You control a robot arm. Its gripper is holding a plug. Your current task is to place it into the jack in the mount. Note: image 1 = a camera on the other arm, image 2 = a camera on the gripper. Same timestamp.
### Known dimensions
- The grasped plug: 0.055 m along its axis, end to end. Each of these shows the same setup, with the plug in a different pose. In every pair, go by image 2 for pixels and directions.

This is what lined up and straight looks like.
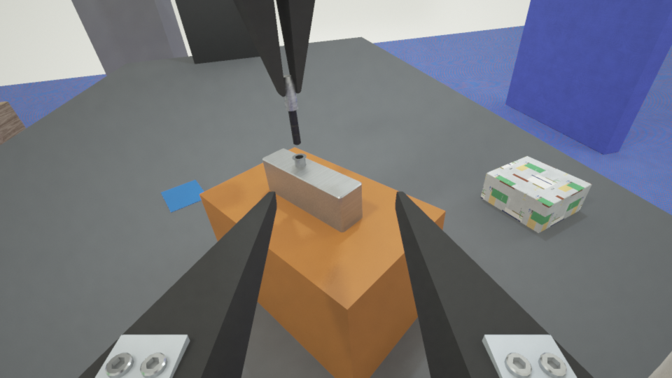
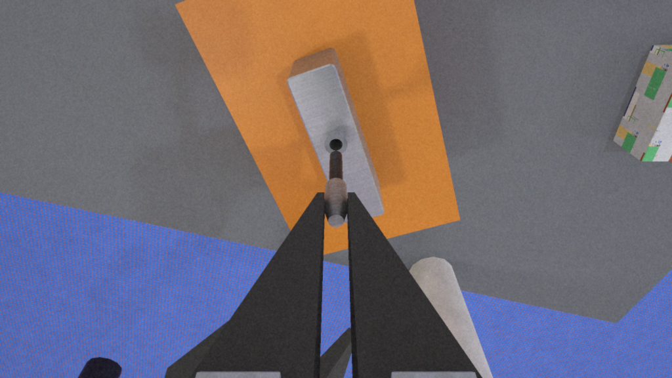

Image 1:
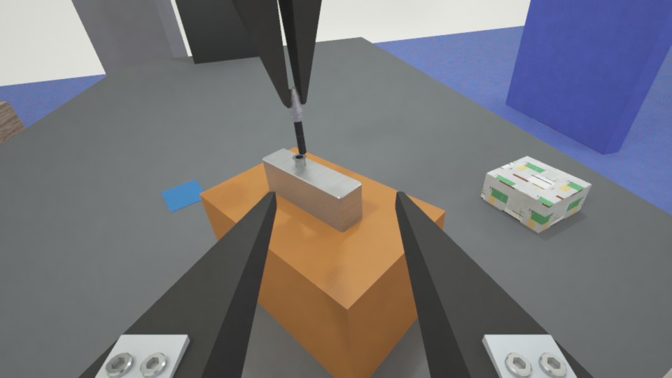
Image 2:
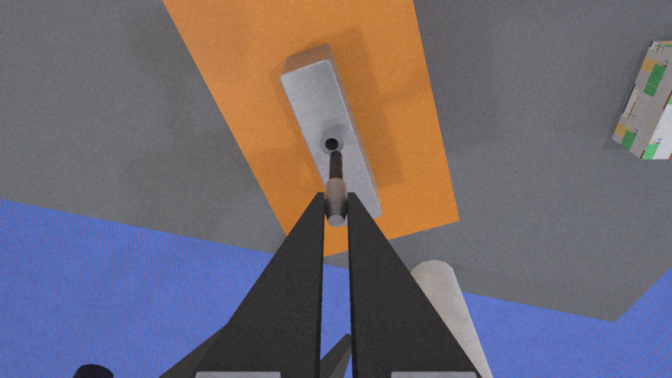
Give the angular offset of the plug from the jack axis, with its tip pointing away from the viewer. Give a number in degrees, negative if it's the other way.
0.0

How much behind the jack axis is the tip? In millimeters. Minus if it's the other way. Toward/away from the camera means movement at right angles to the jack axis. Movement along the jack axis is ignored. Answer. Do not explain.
4.1

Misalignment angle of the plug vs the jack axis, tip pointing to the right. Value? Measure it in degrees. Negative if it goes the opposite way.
0.9

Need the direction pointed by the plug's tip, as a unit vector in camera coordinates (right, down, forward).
[0.00, -0.54, 0.84]

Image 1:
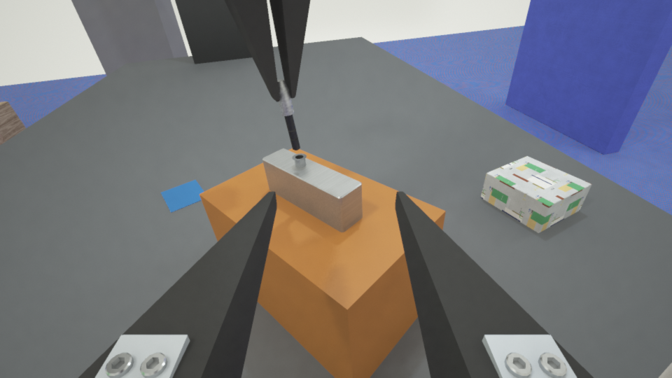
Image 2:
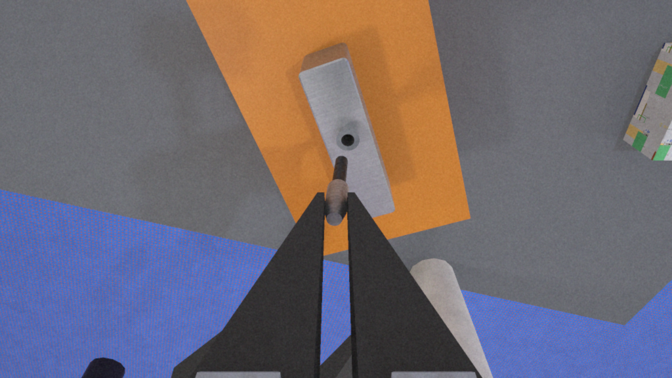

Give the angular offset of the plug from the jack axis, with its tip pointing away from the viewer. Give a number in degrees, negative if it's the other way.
3.8

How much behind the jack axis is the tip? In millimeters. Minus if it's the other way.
6.1

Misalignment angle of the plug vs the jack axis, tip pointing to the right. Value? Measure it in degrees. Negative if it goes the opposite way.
3.4

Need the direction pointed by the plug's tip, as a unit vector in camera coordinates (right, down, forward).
[0.07, -0.48, 0.87]

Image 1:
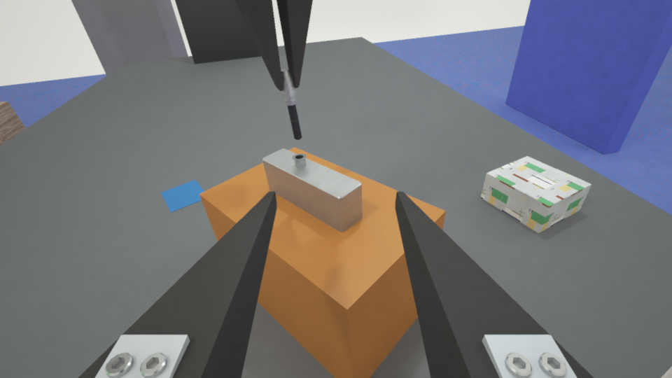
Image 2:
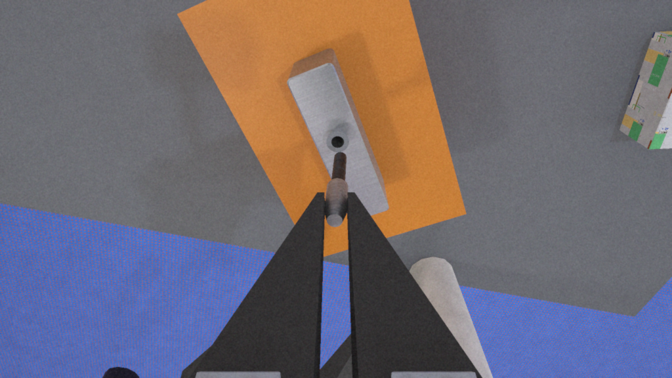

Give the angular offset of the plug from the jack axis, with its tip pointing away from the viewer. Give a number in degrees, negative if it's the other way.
0.1

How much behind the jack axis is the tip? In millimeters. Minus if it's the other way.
0.4

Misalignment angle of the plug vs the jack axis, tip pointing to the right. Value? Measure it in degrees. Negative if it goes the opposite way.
2.9

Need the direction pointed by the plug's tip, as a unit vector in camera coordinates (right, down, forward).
[0.05, -0.52, 0.85]
